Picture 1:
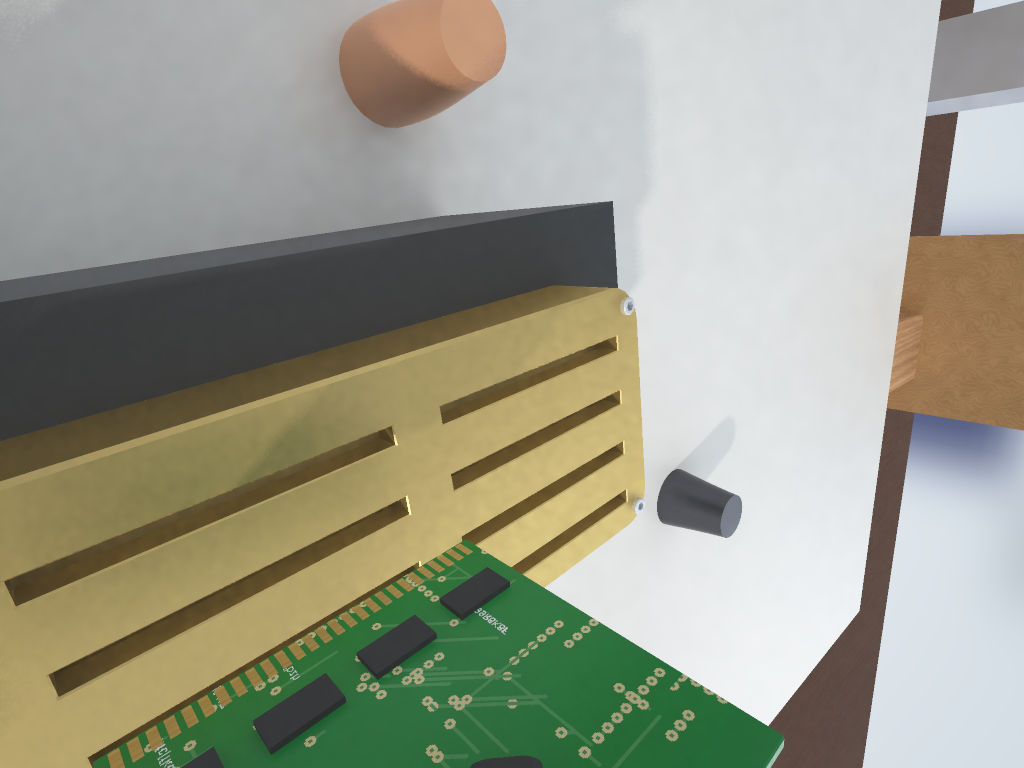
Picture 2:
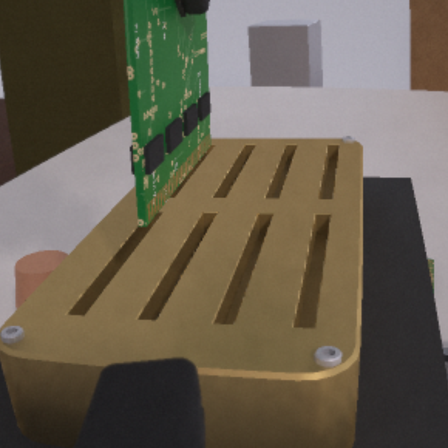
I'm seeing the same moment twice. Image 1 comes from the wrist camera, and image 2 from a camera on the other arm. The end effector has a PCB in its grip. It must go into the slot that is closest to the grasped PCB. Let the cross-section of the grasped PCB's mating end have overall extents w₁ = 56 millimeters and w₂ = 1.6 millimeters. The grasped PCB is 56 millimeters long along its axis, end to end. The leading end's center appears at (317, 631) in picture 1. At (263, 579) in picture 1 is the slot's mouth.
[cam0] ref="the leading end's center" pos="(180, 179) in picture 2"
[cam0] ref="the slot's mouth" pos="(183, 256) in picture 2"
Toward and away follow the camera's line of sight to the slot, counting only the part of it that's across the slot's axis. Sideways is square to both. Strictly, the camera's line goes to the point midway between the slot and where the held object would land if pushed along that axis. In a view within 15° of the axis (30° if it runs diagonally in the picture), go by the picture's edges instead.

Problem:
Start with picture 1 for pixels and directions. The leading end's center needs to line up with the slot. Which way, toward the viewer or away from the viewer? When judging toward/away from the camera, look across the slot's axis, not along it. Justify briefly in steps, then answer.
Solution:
Picture 1: leading end at (317, 631), slot at (263, 579)
Picture 2: leading end at (180, 179), slot at (183, 256)
Let g be the gap along the axis, d the offset away from picture 1's camera, and s the offset to the right in picture 1
s ≈ 0.6 mm
In picture 1 it looks 11.0 mm out along the axis: 0.54 g + 0.84 d = 11.0
In picture 2 it looks 17.3 mm out along the axis: 0.91 g + 0.02 d + 0.41 s = 17.3
Solving: g = 18.7 mm, d = 1.1 mm
Final answer: toward
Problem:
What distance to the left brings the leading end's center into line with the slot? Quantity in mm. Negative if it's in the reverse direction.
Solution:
0.6
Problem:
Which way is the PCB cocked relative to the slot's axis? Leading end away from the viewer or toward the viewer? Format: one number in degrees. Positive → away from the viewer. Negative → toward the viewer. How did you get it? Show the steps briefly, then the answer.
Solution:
Leading end at (317, 631)
20 mm back along its center line: (389, 712)
If it were straight, that would be at (388, 707)
The difference has a component of 4.0 px away from the viewer
At about 5.55 px/mm, that's 4.0 / 5.55 = 0.7 mm
Its back end leans asin(0.7 / 20) = 2° that way, so its leading end points toward the viewer
Final answer: -2
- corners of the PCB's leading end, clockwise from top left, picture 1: (100, 756), (461, 541), (462, 548), (104, 765)
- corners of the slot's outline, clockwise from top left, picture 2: (203, 211), (217, 212), (155, 319), (136, 318)
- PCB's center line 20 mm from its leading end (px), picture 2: (176, 92)
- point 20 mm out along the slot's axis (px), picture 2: (175, 175)
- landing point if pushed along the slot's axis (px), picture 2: (187, 255)
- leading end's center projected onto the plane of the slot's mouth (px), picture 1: (270, 580)
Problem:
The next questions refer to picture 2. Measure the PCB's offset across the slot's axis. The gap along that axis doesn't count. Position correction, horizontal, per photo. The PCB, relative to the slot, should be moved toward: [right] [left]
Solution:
Left
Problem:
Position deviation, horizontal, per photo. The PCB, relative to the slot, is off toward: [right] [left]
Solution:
Right
